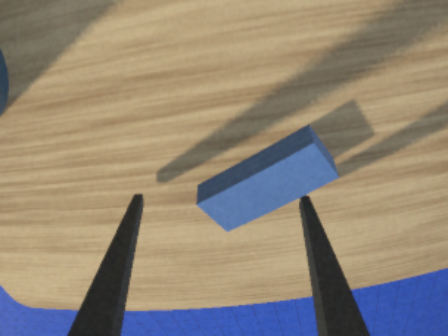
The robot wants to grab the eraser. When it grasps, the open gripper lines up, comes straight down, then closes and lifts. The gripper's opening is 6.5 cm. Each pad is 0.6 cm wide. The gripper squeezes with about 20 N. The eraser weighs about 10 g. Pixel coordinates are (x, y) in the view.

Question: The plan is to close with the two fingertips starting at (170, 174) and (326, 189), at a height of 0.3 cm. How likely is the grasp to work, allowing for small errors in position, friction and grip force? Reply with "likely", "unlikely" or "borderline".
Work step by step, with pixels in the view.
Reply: Way in: clear.
The fingers overlap it by 0.8 cm from their tips.
Width at the pads: 3.6 cm
Once gripped, the pads press on it about 15° from head-on.
Weight: about 10 g
Center of mass: (265, 182), 0.5 cm horizontally from the middle of where it's gripped
The pads can hold that.
Answer: likely
